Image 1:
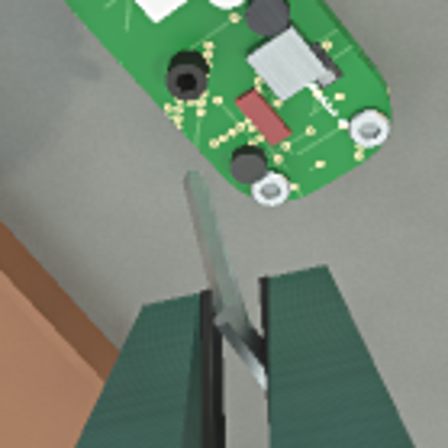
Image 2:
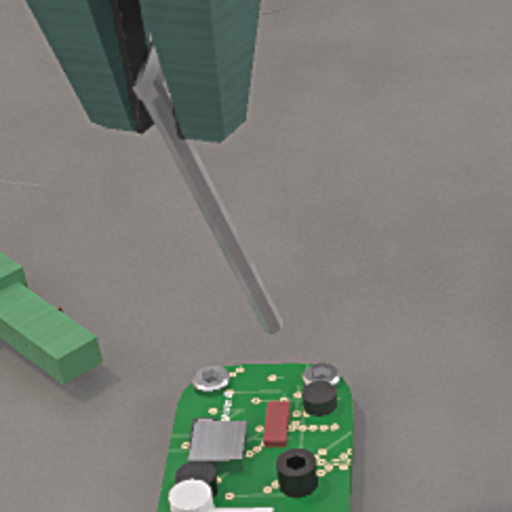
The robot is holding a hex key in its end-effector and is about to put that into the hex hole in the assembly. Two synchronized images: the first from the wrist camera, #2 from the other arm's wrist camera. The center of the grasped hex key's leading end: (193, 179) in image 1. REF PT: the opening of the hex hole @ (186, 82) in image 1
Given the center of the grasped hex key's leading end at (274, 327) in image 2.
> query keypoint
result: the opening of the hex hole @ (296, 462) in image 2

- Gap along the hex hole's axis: 24.7 mm

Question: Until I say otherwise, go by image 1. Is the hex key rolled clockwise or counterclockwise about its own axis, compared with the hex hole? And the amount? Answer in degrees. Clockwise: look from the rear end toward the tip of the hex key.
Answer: Unclear from this view: somewhere between 30 deg clockwise and 0 deg. I'd look again from closer, or from another side.
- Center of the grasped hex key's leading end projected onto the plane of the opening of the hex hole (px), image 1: (205, 90)
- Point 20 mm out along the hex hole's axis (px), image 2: (285, 363)
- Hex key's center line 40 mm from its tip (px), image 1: (230, 311)
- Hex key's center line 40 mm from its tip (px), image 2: (159, 105)

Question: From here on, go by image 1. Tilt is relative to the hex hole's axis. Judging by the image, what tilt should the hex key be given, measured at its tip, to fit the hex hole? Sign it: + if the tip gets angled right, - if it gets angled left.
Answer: 8°
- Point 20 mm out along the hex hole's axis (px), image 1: (175, 152)

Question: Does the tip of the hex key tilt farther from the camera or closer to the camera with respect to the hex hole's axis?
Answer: Farther
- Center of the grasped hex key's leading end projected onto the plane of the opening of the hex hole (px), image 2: (288, 450)

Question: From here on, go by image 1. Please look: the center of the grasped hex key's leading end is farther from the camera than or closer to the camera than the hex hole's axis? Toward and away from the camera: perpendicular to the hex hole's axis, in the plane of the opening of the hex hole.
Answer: Farther

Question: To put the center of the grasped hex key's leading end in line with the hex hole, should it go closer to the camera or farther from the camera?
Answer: Closer
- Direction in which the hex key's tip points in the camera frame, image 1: [-0.09, -0.39, 0.92]

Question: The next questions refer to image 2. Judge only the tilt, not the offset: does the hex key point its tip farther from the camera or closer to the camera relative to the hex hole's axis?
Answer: Farther

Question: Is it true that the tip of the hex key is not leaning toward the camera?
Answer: Yes

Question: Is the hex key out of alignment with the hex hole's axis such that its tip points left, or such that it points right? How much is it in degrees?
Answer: Right, 16 deg

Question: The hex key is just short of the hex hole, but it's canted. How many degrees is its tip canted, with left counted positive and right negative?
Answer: -16°
